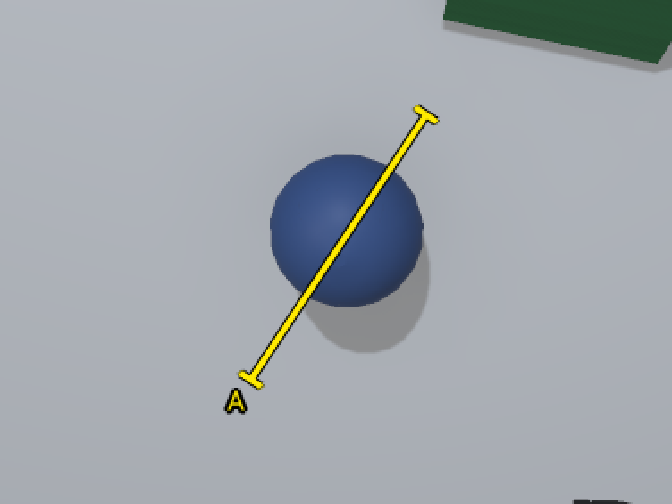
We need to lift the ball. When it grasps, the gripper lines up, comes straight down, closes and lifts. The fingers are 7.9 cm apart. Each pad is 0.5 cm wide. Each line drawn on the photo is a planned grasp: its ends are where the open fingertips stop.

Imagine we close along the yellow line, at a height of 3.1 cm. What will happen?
It slips out of the fingers as they lift.
